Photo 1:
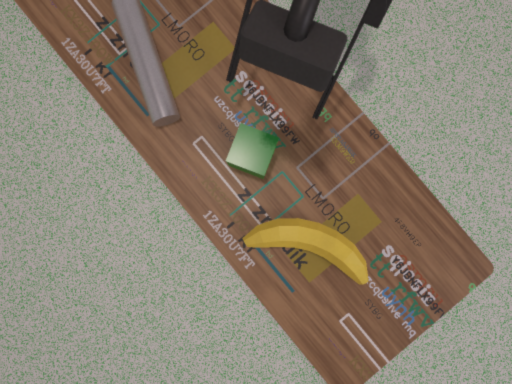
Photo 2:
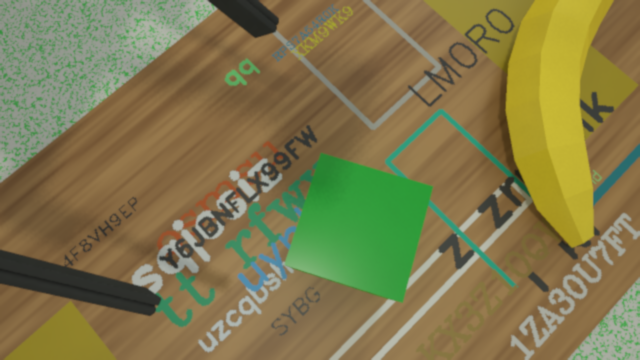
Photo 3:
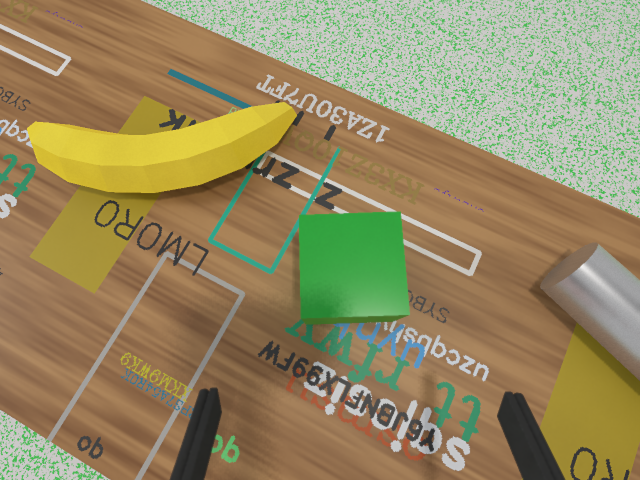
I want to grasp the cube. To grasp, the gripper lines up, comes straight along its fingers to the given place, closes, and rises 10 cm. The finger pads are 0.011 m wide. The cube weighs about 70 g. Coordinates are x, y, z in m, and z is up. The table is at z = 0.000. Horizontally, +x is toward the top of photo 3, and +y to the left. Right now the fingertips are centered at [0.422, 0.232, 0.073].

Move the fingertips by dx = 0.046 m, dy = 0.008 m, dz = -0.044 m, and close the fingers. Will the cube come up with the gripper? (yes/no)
yes
